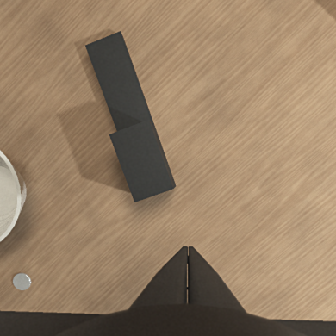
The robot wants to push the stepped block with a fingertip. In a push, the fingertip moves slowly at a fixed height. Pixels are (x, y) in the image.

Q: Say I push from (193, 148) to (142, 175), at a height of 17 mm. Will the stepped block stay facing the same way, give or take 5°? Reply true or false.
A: false
